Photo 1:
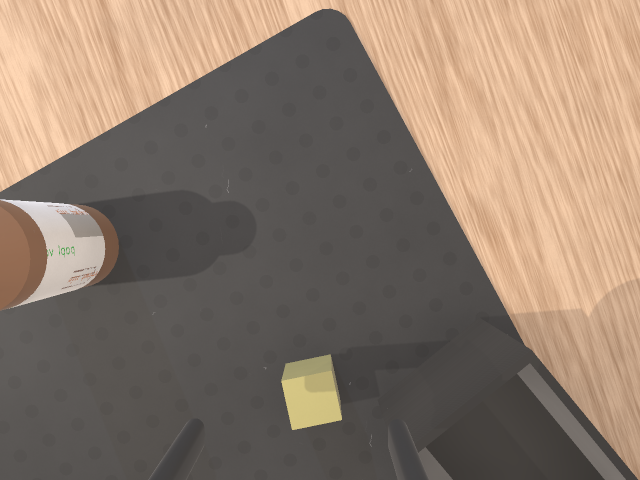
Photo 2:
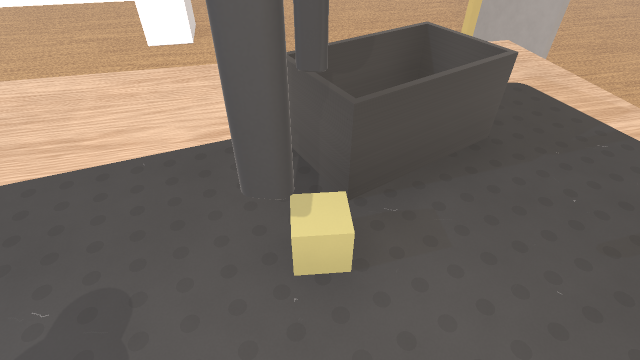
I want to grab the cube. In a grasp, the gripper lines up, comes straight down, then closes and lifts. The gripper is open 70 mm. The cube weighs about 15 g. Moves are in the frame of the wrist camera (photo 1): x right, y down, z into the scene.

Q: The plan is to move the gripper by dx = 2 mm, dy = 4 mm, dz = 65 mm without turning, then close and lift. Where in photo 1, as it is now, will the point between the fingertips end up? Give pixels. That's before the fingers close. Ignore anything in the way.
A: (307, 387)

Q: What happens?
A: It's held firmly, and lifts cleanly.

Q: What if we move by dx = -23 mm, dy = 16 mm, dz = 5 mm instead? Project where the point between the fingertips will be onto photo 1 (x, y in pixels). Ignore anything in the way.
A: (239, 469)

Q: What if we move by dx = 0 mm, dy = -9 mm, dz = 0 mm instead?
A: (296, 412)

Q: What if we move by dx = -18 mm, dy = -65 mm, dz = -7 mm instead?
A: (246, 266)

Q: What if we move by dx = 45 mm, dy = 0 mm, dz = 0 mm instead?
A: (414, 434)

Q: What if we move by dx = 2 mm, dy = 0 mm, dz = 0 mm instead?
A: (302, 434)
